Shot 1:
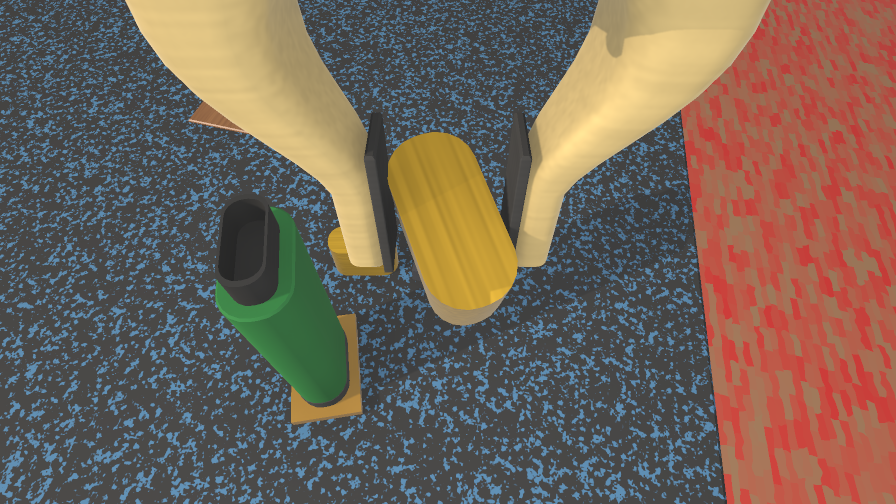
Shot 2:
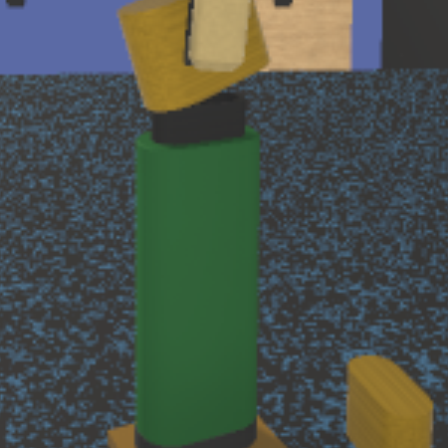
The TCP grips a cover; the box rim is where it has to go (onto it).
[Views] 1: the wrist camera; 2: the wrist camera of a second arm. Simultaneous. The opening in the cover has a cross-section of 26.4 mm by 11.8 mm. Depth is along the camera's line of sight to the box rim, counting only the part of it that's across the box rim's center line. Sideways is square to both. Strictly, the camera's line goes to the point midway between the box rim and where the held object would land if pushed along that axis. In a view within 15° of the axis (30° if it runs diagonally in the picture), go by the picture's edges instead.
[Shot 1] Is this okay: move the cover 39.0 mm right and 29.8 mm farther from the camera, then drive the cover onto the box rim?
Not yet. That move goes the wrong way. Tilt the cover's upper end 7° right and 14° farther from the camera, pivoting on its bottom. Turn it 12° clockwise, as seen from its upper end. Shift the cover 39.0 mm left and 29.8 mm farther from the camera. Then push it straight on.
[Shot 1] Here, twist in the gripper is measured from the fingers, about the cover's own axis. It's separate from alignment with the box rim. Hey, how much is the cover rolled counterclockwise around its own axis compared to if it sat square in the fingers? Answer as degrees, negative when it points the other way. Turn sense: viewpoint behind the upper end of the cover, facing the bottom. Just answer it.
21
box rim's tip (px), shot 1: (242, 237)
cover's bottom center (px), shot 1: (449, 251)
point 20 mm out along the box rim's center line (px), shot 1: (206, 181)
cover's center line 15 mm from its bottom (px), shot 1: (450, 226)
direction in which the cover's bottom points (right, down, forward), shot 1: [0.00, 0.27, 0.96]
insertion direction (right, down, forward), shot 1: [-0.02, 0.52, 0.85]
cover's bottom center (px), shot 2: (208, 83)
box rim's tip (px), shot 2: (198, 99)
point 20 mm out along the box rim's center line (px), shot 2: (199, 22)
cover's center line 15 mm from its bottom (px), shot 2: (188, 12)
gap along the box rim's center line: 15.7 mm
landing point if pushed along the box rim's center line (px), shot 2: (208, 160)
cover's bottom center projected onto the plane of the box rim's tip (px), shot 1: (448, 288)
